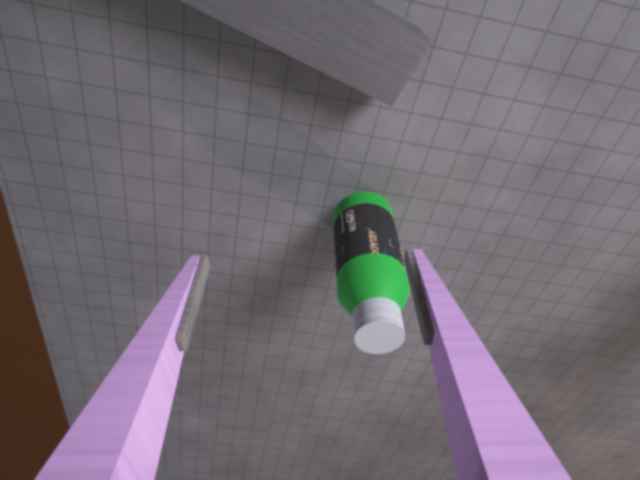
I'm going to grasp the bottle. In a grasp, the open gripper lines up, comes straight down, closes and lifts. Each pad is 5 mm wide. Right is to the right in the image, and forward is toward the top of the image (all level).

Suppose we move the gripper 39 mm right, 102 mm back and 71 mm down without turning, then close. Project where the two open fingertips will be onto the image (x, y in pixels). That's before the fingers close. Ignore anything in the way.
(325, 311) and (432, 308)

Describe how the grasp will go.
It's held firmly, and lifts cleanly.

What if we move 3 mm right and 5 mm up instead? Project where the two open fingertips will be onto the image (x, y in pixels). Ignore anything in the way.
(217, 269) and (417, 263)

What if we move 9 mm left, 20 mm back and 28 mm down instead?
(206, 250) and (364, 246)
